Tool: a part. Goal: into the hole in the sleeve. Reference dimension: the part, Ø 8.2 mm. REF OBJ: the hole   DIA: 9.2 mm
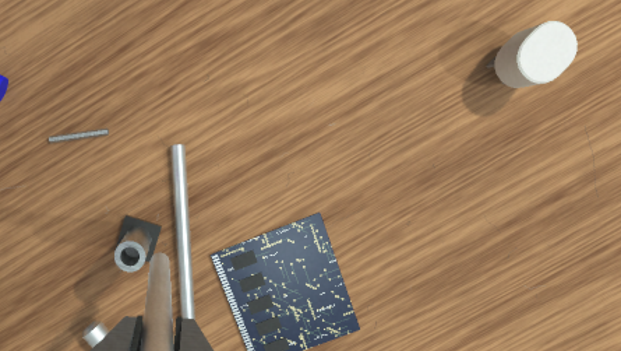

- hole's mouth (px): [129, 256]
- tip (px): [159, 262]
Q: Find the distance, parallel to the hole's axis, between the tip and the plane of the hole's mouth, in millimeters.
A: Can't tell exactly from nearly end-on: about 6 to 36 mm. A look from the side would settle it.
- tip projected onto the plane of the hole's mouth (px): [161, 251]
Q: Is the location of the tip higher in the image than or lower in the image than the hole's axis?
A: higher
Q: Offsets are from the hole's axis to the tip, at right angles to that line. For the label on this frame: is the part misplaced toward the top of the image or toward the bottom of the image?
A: Top
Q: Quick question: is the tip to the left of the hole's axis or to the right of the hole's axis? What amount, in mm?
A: 15.2 mm right
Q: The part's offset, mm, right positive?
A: 15.2 mm
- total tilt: 1.6°
